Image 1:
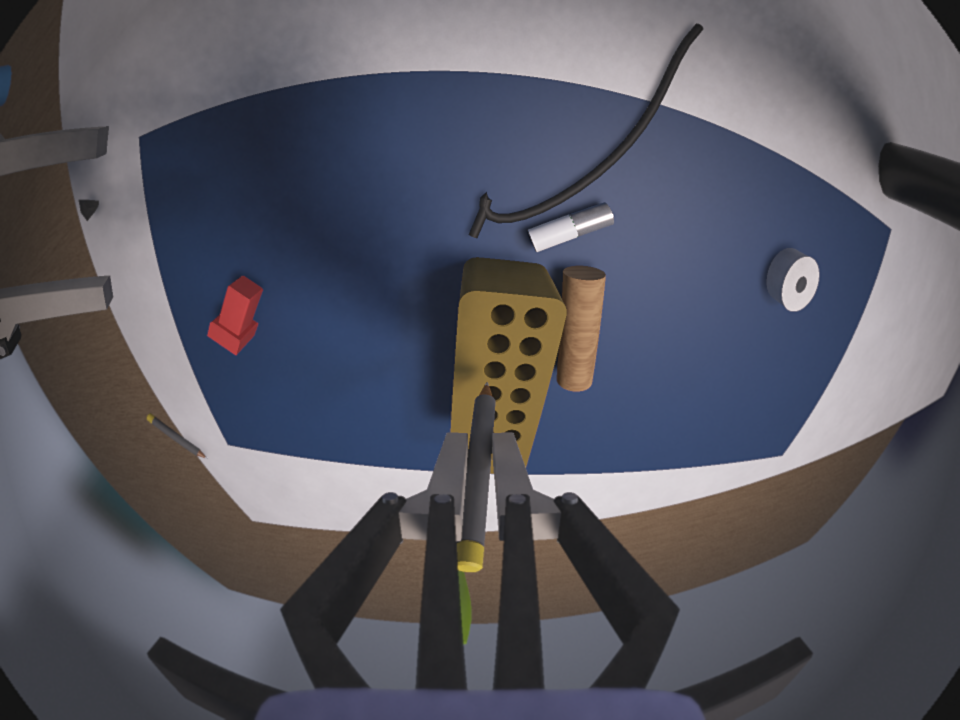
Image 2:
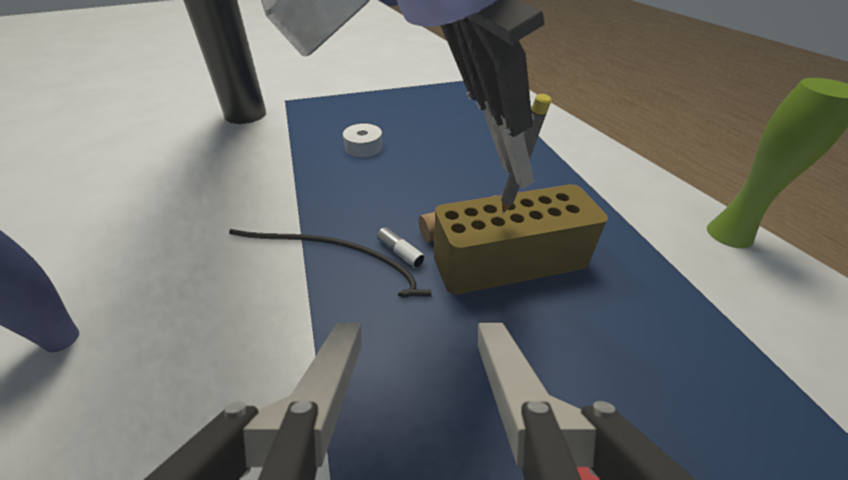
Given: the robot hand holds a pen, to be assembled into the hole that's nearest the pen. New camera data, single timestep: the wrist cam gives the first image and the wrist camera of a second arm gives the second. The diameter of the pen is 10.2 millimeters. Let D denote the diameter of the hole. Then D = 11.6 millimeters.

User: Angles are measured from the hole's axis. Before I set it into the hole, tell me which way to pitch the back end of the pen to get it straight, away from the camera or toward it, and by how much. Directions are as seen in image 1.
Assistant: Toward the camera by 5°
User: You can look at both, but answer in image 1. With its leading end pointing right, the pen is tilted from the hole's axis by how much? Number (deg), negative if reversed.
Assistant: 5
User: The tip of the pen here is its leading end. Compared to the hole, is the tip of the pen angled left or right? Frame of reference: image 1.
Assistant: Right.
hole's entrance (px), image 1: (494, 370)
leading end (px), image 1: (487, 382)
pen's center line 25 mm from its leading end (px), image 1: (483, 419)
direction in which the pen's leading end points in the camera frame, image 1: [0.08, -0.63, 0.77]
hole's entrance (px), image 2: (498, 221)
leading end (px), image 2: (502, 214)
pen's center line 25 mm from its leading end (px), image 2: (511, 188)
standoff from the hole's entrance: 11 mm
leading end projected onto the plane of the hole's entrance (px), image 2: (500, 224)
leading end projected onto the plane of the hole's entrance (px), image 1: (486, 370)
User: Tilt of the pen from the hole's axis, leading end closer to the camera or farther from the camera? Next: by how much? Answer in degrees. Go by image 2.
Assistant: 1° farther
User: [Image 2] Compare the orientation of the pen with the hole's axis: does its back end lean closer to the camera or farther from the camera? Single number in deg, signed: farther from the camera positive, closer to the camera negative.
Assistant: -1
